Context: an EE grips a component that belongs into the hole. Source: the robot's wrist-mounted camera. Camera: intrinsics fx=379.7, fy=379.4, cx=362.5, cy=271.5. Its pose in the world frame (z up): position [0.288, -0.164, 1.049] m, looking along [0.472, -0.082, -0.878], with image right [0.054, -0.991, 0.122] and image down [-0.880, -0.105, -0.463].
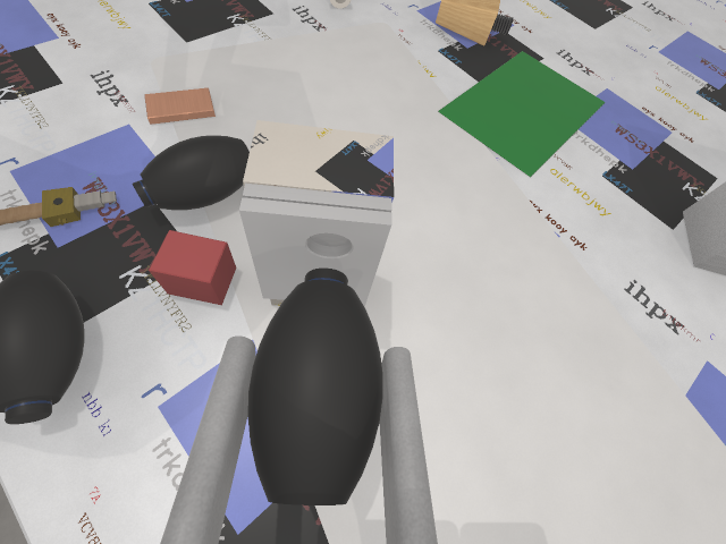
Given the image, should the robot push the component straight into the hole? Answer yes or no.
Yes. It's lined up and straight, so slide it straight in.
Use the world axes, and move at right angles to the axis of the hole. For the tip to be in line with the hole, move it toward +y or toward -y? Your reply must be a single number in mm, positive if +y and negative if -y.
0
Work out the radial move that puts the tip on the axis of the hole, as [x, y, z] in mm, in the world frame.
[0.0, 0.0, 0.0]
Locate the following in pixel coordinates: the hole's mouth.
x=329, y=246
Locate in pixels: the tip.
x=326, y=277
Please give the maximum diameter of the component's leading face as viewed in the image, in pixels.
41
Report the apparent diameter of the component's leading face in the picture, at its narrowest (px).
18
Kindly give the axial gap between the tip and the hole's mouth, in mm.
13
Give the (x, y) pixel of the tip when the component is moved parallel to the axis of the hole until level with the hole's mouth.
x=329, y=246
